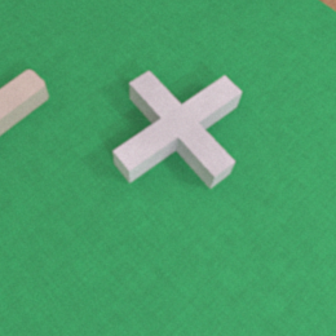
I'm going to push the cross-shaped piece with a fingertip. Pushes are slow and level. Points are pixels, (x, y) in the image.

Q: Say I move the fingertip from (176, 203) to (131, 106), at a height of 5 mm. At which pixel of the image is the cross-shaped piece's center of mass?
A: (178, 127)

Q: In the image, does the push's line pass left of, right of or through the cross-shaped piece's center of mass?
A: Left of it

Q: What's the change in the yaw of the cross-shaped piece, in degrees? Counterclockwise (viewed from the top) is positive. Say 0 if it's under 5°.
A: -55
